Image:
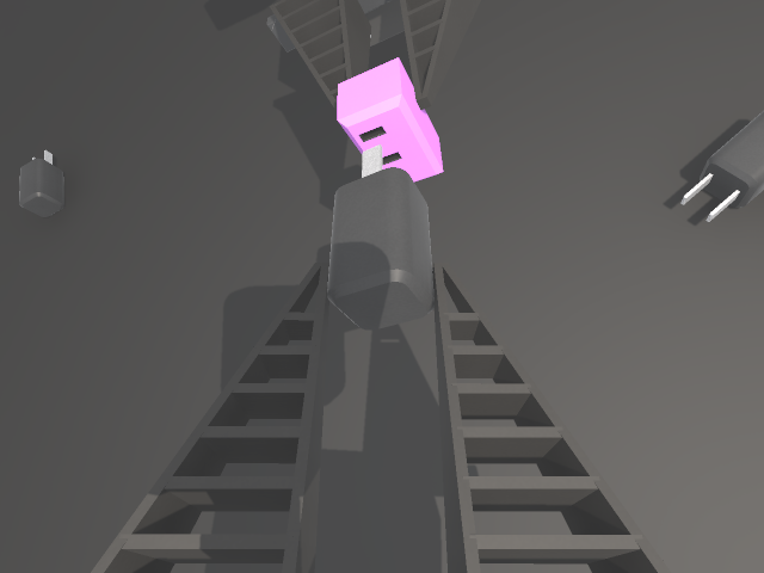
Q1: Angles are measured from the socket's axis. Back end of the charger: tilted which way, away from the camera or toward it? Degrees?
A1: Toward the camera, 6°

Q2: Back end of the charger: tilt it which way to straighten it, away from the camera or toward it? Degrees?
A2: Away from the camera, 6°

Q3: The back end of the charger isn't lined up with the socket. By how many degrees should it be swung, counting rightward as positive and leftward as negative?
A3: +2°

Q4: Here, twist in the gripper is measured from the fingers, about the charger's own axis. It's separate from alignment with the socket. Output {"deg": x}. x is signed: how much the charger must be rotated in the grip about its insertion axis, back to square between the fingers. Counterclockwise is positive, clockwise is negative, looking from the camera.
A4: {"deg": -27}

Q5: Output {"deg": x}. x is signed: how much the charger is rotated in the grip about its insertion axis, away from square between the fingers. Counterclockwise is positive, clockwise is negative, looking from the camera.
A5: {"deg": 27}
